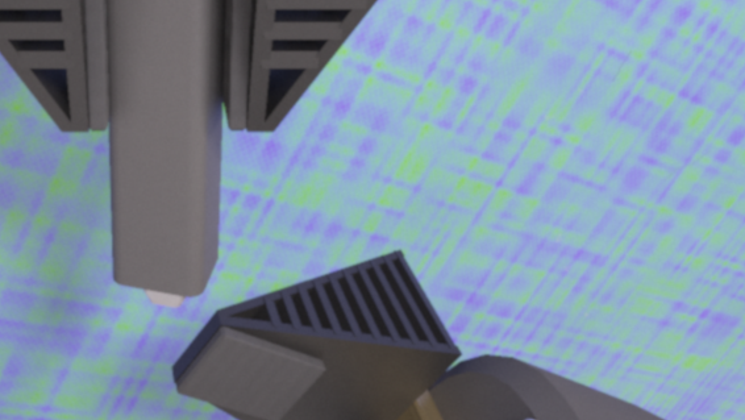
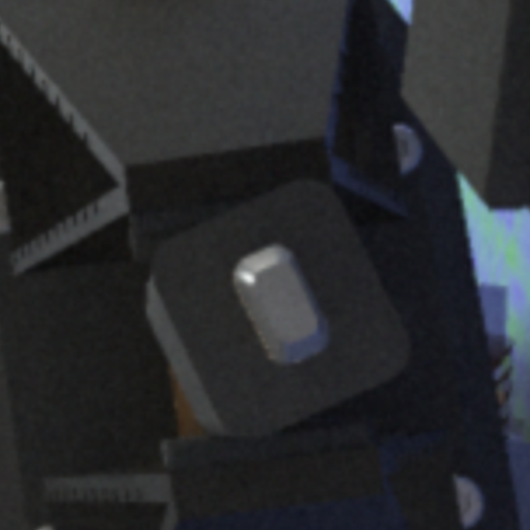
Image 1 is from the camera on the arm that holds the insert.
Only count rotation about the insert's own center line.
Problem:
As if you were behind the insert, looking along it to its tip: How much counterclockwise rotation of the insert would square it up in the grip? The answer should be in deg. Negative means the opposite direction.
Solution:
16.9

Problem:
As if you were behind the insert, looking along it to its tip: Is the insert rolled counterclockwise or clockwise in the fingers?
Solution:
clockwise

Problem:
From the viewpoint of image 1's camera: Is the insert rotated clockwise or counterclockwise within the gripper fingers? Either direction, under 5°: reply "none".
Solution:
clockwise
